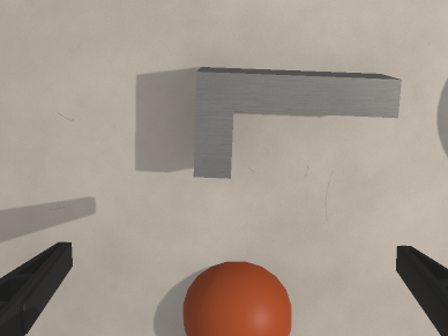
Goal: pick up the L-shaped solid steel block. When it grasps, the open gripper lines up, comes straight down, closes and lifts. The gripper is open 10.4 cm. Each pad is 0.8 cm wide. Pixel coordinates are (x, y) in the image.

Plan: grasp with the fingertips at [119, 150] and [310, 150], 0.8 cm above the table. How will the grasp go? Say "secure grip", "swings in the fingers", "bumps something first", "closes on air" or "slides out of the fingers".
secure grip
